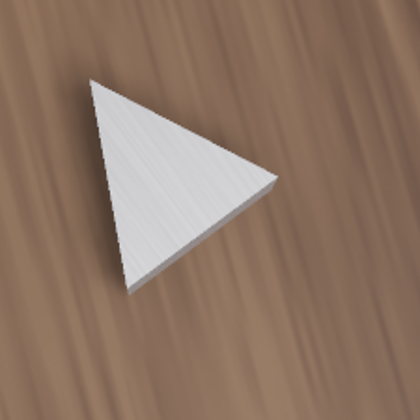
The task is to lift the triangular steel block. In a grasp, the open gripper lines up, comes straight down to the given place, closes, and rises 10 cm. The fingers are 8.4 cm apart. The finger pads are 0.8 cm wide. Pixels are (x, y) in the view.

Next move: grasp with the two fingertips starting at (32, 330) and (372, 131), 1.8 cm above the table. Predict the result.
It's held firmly, and lifts cleanly.
